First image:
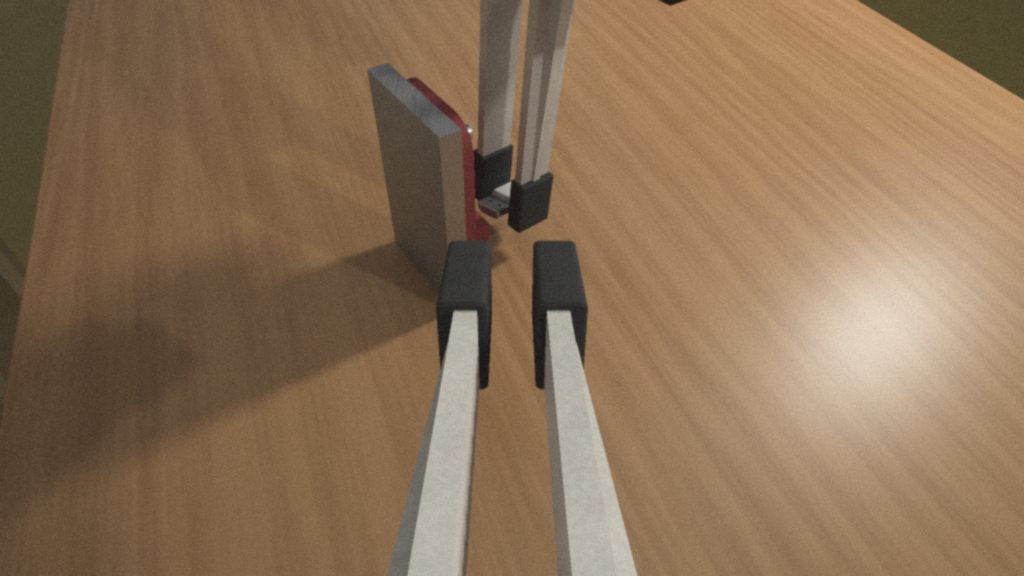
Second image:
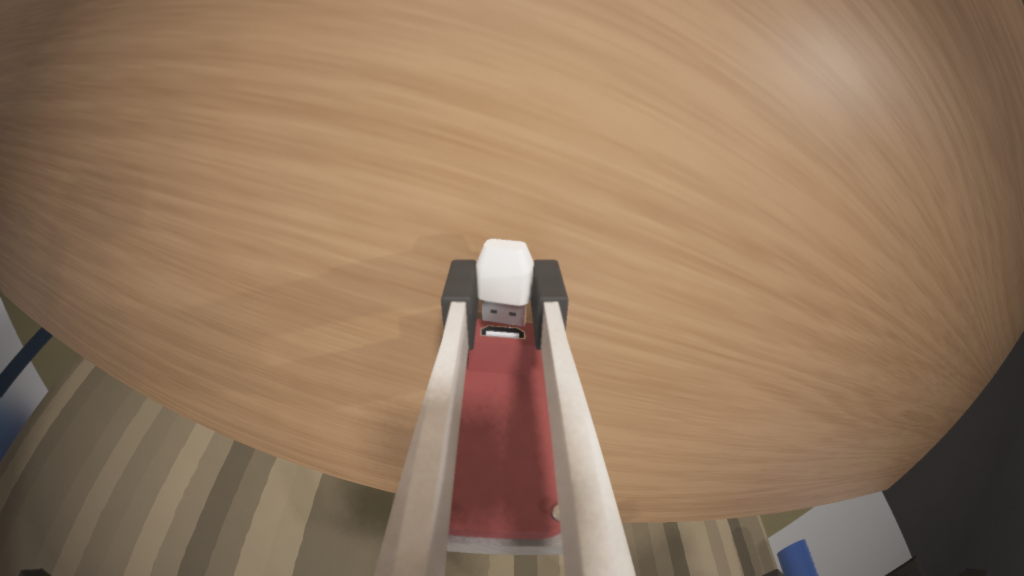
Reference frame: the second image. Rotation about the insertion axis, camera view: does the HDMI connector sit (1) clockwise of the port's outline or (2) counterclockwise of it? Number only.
1
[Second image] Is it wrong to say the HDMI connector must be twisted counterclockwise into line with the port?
No
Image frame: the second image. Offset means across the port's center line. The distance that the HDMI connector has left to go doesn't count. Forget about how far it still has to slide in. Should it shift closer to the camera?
No
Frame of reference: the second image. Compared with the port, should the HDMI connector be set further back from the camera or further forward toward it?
Further back
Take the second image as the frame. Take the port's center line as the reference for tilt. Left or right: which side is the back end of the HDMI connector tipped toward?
Left
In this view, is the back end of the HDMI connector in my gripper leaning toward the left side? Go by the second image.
Yes
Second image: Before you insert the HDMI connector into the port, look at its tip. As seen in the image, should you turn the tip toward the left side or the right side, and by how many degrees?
The left side, 5.7 degrees
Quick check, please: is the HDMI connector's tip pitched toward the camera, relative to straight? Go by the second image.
Yes
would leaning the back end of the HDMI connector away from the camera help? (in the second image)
no
